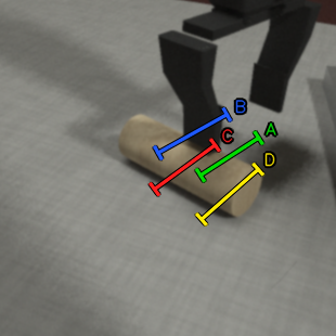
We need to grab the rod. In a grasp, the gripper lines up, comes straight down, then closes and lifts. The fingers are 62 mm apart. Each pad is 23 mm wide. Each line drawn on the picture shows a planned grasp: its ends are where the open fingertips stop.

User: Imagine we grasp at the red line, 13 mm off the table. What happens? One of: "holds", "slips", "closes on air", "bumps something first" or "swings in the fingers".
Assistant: holds
